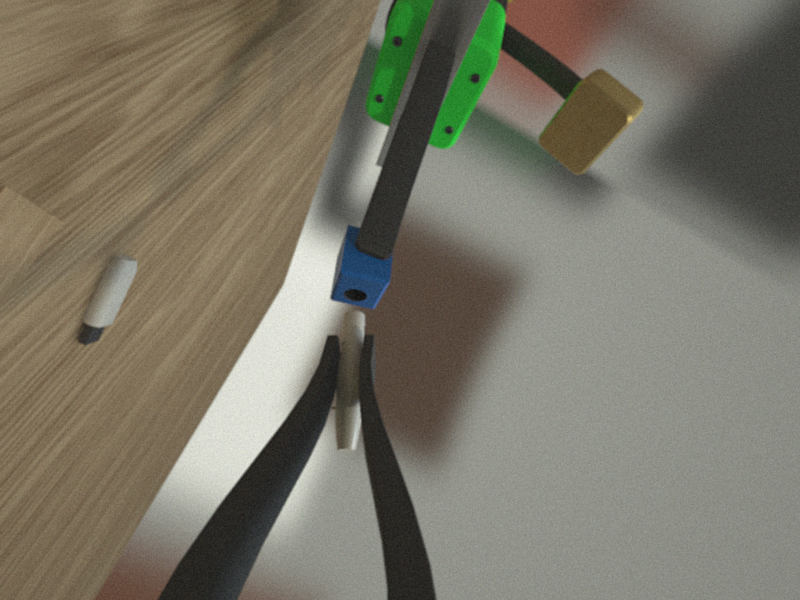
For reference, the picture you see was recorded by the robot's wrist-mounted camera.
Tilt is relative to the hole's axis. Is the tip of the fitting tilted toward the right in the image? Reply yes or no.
no
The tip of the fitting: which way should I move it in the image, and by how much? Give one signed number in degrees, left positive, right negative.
-4°
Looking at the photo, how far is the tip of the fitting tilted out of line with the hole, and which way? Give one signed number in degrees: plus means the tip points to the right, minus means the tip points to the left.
-4°
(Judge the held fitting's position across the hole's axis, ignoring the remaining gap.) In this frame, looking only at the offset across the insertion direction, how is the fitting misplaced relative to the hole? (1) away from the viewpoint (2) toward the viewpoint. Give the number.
2
